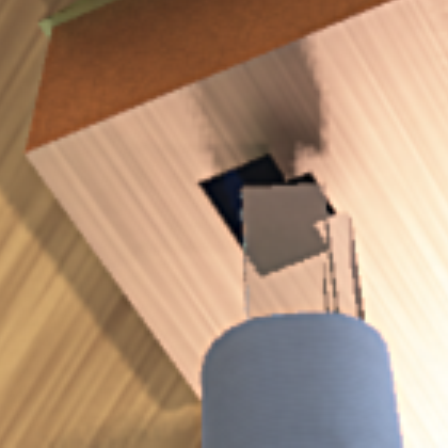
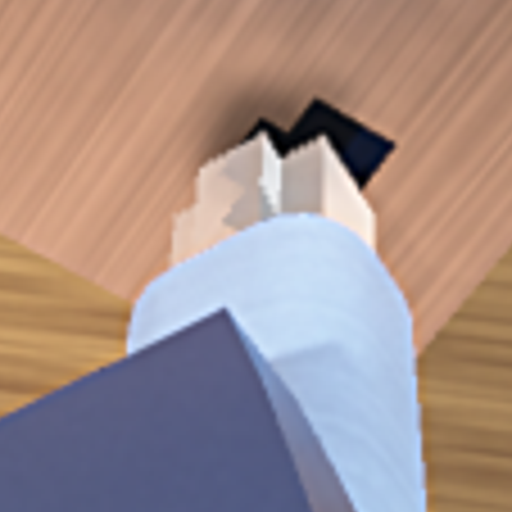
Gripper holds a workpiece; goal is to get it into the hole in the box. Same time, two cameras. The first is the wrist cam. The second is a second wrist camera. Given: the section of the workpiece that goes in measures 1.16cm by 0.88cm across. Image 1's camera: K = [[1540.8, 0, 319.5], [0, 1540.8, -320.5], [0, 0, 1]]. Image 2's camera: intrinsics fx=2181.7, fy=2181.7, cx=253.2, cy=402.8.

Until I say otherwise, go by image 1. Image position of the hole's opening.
(264, 216)

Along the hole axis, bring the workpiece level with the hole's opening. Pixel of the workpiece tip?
(283, 199)

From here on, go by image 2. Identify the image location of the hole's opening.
(308, 183)

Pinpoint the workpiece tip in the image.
(273, 212)

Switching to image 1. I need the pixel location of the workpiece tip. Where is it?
(283, 237)

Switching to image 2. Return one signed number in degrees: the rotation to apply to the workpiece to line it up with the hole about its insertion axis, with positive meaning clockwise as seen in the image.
-26

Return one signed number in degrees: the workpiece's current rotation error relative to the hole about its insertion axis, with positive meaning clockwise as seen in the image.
26

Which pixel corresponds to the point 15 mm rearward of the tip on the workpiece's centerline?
(270, 327)

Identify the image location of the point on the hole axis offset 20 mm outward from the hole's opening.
(312, 348)

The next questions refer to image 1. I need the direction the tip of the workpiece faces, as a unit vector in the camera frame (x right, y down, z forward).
[-0.08, -0.42, 0.91]

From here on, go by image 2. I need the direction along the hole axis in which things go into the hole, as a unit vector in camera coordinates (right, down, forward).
[0.01, -0.59, 0.81]

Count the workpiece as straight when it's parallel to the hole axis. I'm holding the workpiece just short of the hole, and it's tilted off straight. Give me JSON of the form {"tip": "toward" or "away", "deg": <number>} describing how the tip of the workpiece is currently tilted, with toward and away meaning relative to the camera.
{"tip": "away", "deg": 3}

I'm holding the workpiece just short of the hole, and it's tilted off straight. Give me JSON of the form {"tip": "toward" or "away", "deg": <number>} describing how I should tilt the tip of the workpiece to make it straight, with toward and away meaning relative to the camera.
{"tip": "toward", "deg": 3}

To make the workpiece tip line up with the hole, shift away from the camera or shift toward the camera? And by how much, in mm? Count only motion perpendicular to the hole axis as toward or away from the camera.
away, 0.4 mm

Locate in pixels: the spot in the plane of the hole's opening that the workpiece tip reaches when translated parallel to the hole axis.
(273, 178)

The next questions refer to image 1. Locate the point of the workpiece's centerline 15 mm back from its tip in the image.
(295, 389)

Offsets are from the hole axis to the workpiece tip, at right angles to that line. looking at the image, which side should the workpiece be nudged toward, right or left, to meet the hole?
left

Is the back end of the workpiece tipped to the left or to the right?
right

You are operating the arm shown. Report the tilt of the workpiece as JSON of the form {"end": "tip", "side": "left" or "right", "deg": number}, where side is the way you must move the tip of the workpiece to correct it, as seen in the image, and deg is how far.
{"end": "tip", "side": "right", "deg": 3}
